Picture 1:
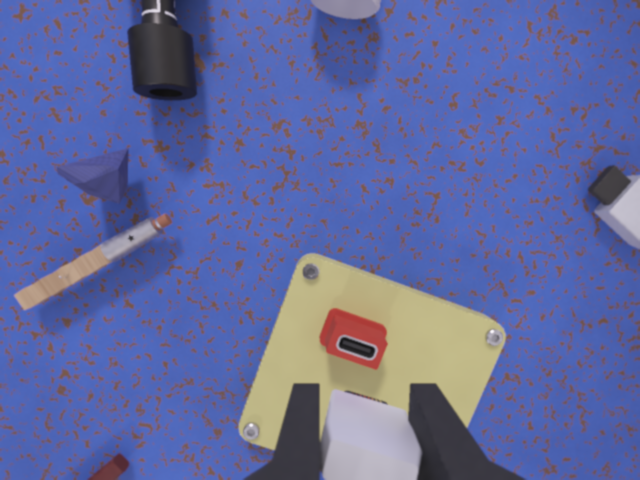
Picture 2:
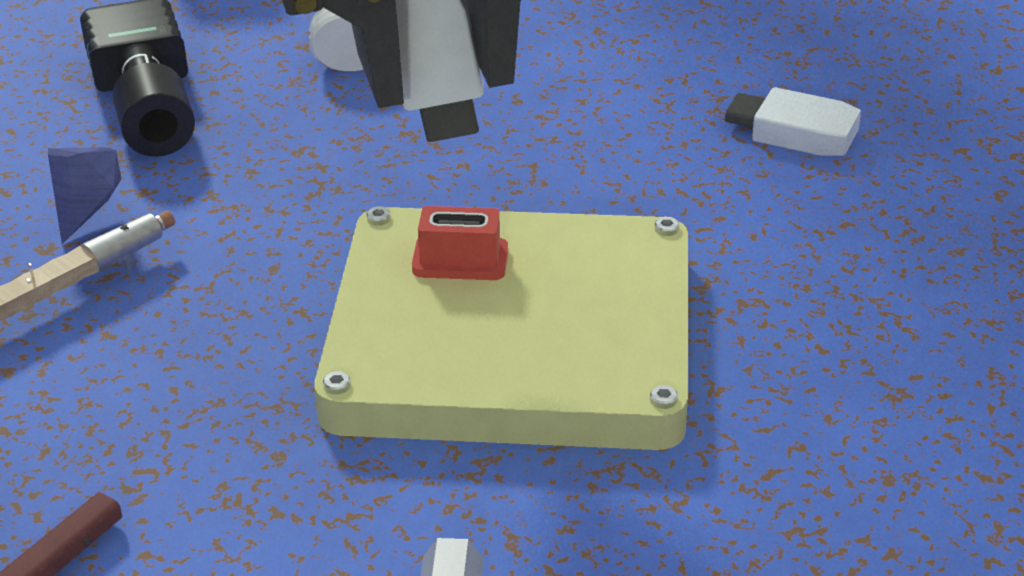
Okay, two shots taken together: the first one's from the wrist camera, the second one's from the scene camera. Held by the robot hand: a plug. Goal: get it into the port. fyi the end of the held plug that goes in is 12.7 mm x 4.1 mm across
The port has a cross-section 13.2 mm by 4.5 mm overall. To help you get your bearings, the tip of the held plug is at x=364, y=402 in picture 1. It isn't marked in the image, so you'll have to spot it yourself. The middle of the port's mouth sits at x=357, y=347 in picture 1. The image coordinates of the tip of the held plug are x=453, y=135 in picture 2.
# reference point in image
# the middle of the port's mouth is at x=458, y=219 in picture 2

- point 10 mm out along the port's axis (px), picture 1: x=361, y=360
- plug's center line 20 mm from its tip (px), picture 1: x=366, y=433
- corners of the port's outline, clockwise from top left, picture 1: x=341, y=335, x=376, y=347, x=372, y=359, x=337, y=347
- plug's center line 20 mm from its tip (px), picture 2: x=435, y=56
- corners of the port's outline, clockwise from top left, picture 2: x=433, y=213, x=486, y=215, x=484, y=225, x=431, y=223
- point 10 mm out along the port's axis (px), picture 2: x=457, y=186
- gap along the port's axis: 27.4 mm
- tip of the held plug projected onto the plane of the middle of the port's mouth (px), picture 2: x=457, y=229
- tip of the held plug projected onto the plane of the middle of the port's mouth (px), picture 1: x=352, y=358

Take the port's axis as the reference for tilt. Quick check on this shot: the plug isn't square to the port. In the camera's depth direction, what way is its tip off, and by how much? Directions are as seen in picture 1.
Away from the camera, 14°

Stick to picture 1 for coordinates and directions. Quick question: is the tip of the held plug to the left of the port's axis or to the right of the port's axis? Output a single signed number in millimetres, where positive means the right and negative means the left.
-2.6

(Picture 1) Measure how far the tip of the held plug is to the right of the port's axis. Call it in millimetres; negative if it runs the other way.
-2.6

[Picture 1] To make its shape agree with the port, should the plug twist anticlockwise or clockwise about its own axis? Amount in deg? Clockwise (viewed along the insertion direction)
6° clockwise

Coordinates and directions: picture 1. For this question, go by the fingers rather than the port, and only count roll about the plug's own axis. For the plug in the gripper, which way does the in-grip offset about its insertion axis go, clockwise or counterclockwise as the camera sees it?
clockwise

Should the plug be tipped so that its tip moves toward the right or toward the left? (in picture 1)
Its tip should move toward the left.

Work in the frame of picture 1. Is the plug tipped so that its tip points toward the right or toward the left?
Its tip points toward the right.

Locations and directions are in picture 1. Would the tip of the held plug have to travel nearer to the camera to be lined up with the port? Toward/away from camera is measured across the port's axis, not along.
yes

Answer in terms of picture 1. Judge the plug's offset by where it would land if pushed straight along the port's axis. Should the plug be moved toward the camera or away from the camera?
toward the camera

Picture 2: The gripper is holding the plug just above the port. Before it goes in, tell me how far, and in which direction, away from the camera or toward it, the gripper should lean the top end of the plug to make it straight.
11 degrees, toward the camera

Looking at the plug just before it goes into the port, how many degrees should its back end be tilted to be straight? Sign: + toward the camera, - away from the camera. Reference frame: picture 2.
+11°
